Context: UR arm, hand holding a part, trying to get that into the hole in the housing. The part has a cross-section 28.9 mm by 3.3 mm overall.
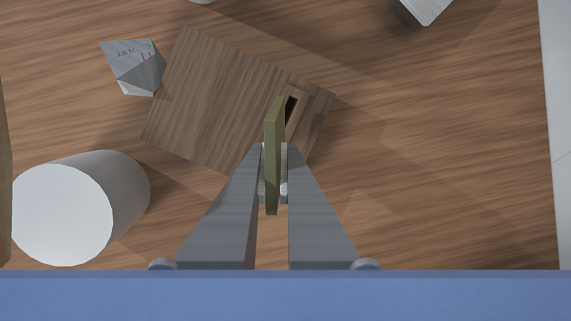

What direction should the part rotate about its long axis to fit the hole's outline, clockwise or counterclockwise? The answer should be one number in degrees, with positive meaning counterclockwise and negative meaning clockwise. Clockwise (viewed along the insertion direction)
-24
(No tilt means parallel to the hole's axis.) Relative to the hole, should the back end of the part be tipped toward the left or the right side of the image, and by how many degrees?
Toward the right side, 4 degrees
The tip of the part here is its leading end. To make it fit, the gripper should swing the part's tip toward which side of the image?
Left
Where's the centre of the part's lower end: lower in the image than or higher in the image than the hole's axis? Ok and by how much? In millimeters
0.0 mm
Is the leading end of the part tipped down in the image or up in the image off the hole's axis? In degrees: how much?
up, 8°
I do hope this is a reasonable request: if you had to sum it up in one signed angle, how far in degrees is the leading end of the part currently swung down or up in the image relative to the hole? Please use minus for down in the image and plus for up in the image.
+8°
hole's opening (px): (281, 126)
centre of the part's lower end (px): (281, 128)
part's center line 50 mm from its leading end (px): (271, 165)
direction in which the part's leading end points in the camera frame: [0.05, -0.30, 0.95]
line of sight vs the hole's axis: 4°
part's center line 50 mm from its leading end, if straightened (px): (283, 142)
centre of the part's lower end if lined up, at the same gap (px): (281, 128)
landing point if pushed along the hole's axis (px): (281, 126)
